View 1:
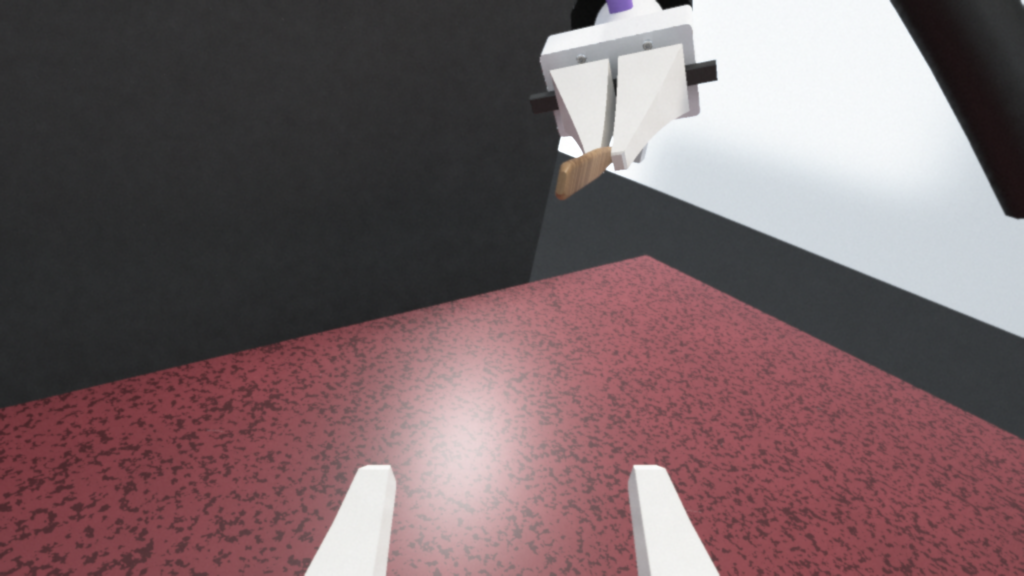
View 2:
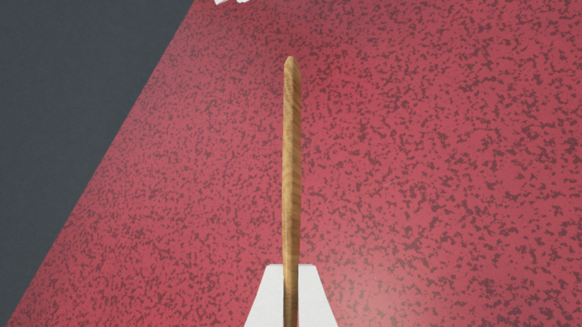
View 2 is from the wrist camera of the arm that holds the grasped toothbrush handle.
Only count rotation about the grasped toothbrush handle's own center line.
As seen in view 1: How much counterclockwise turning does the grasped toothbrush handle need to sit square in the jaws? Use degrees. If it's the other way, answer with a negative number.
19.8
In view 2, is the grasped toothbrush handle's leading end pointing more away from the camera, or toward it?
away
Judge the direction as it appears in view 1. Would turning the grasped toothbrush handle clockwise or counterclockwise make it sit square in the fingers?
counterclockwise
